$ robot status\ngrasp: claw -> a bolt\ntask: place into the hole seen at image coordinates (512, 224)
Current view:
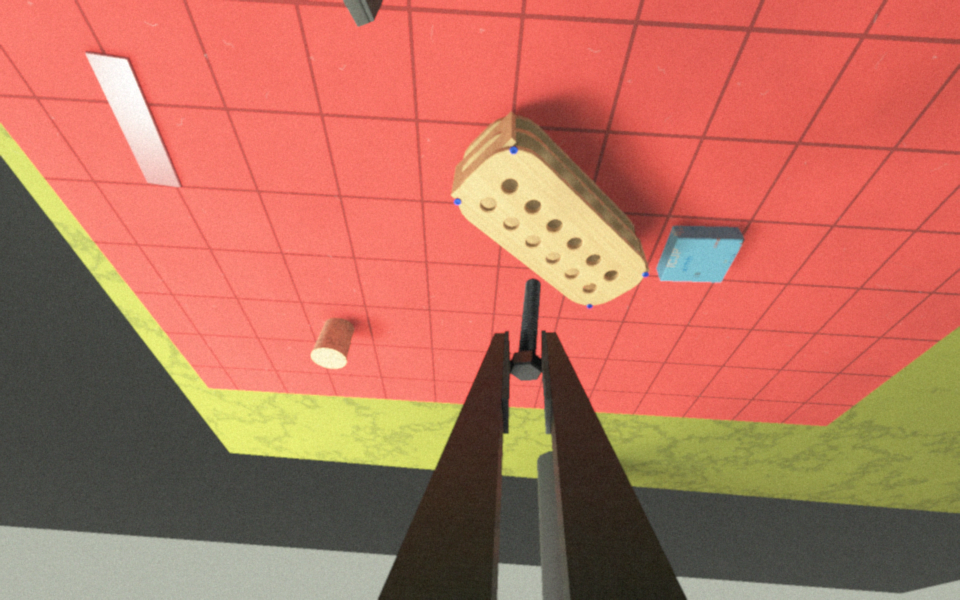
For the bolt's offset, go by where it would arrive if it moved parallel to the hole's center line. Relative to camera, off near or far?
Far
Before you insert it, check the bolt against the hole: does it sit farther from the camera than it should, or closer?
Farther
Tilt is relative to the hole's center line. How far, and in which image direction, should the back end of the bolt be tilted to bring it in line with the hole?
6° to the right
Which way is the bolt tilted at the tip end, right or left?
Right
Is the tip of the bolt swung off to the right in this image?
Yes.
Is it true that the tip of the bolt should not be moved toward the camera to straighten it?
No
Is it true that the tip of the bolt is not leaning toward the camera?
Yes
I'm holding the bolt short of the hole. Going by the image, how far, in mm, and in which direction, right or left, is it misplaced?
10 mm, right
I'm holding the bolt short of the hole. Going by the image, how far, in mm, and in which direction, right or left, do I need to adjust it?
10 mm, left
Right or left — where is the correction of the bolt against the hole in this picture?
Left
